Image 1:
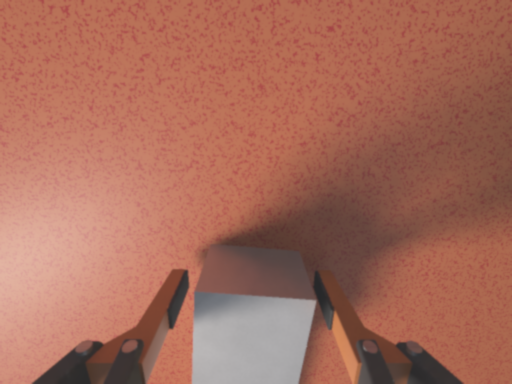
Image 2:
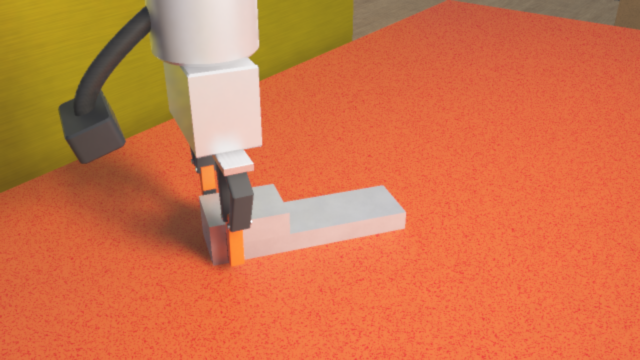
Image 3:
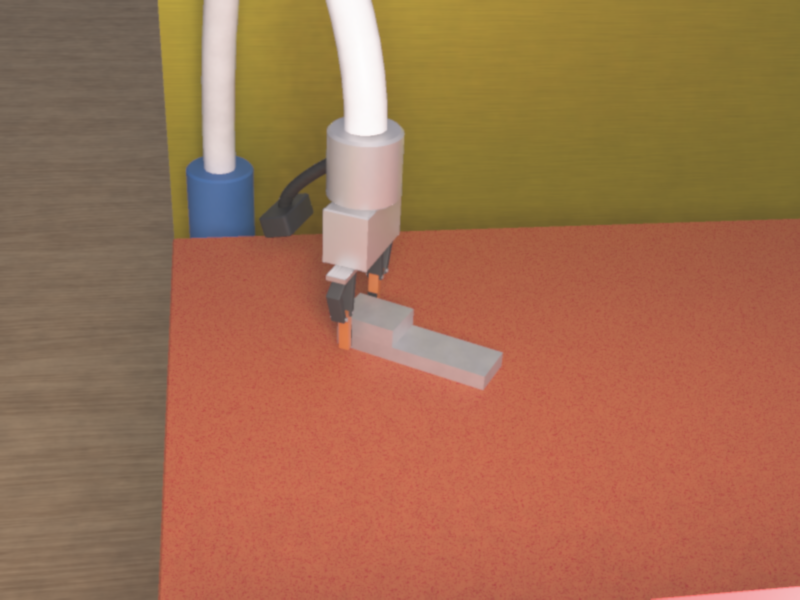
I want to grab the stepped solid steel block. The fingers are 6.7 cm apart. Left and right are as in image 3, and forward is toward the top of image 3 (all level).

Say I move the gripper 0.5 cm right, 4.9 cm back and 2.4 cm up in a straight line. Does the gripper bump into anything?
Yes.
